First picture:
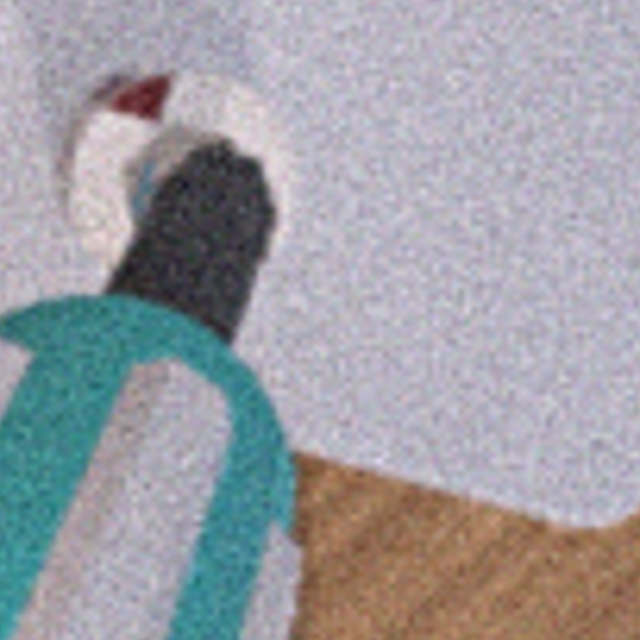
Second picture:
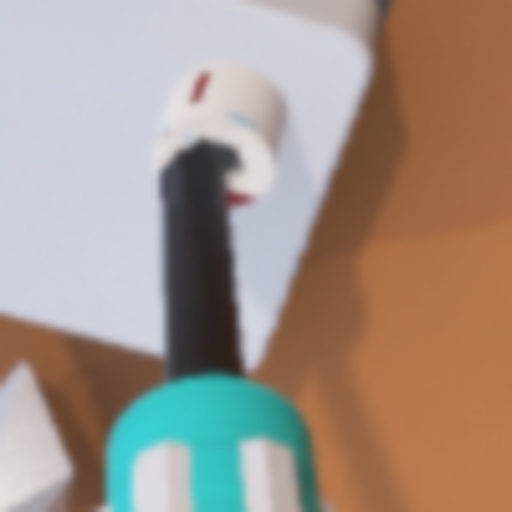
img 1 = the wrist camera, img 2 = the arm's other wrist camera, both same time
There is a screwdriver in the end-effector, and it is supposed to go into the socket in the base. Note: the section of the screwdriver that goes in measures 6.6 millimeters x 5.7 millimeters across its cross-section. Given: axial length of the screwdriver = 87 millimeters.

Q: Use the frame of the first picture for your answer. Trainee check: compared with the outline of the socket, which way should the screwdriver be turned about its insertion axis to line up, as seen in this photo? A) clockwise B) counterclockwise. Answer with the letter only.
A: A
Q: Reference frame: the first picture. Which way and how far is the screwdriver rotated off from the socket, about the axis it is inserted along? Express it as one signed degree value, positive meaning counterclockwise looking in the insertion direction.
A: +5°
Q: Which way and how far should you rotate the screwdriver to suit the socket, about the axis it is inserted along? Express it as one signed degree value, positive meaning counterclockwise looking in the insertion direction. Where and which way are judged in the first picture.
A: -5°
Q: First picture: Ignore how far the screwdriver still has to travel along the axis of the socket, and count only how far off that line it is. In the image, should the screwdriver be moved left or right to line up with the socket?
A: Left
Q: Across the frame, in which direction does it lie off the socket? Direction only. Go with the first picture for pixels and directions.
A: right
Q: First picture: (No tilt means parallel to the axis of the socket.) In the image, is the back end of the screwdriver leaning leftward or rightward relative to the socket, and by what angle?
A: Leftward, 14°
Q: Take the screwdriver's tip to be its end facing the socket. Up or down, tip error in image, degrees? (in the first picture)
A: Up 9°
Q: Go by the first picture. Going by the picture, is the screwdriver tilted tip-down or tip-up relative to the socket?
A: tip-up
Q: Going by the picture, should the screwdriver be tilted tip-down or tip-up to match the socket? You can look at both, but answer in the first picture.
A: tip-down
